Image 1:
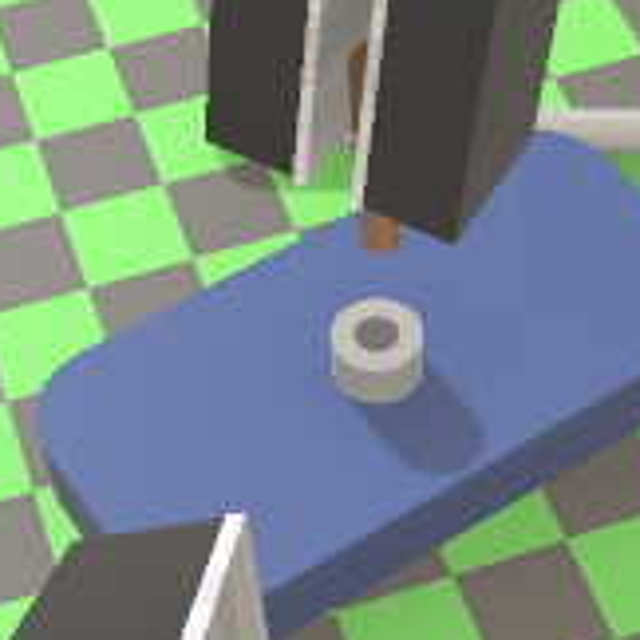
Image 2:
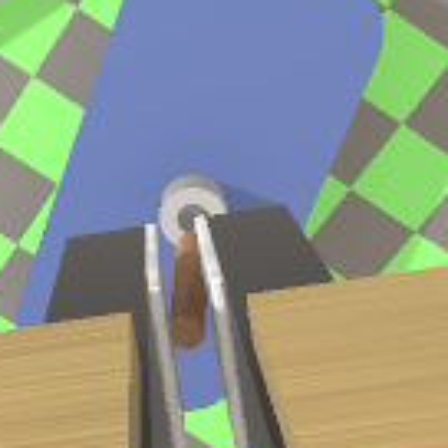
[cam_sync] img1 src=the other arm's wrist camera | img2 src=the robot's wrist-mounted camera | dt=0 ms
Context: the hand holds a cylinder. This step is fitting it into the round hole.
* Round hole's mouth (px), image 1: x=376, y=334
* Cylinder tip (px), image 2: x=192, y=245
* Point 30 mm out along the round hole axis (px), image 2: x=195, y=283
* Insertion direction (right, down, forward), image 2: [0.08, -0.31, 0.95]
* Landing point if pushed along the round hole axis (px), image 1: x=383, y=324
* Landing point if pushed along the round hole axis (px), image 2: x=191, y=209
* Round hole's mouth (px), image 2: x=193, y=219
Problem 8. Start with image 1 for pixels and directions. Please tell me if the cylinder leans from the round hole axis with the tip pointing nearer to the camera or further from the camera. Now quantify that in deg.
Hard to tell from this view: somewhere between 28° nearer and 9° further. I'd look again from closer, or from another side.
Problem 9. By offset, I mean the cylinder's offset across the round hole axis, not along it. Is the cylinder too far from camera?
Yes
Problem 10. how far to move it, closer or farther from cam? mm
closer, 1.8 mm
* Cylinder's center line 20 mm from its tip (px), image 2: x=189, y=294
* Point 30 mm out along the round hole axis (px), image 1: x=373, y=187
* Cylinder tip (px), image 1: x=381, y=238
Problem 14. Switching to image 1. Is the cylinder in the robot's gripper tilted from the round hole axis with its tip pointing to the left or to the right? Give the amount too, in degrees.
Hard to tell from this view: probably between 11° left and 21° right. I'd look again from closer, or from another side.
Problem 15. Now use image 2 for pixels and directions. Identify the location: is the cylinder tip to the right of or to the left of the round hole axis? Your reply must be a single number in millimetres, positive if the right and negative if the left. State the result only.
-0.3
